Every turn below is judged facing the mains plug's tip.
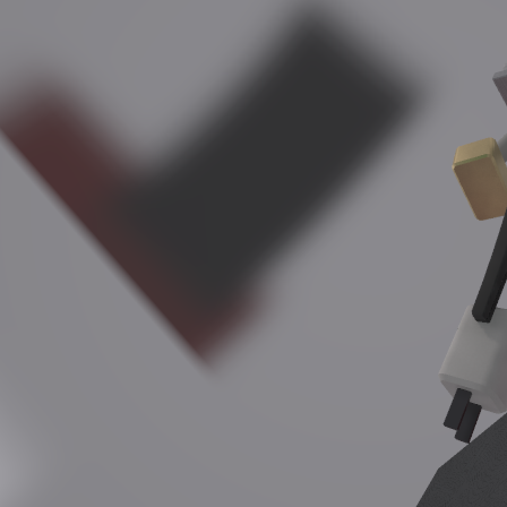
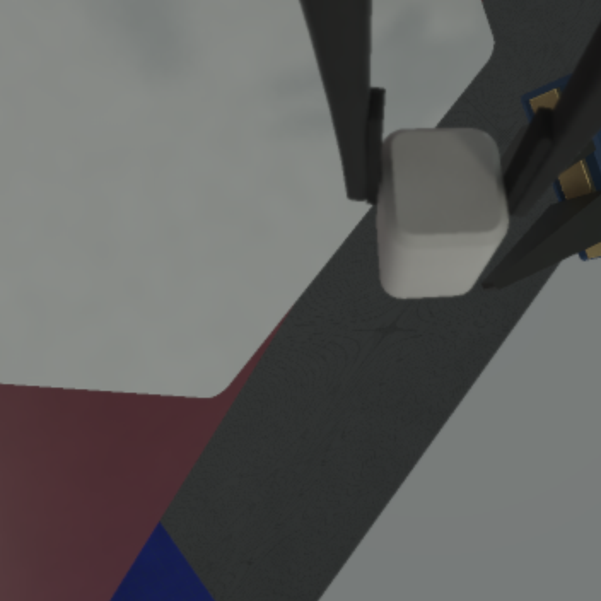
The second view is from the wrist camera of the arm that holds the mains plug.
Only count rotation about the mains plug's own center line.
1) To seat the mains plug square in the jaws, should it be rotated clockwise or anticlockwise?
anticlockwise
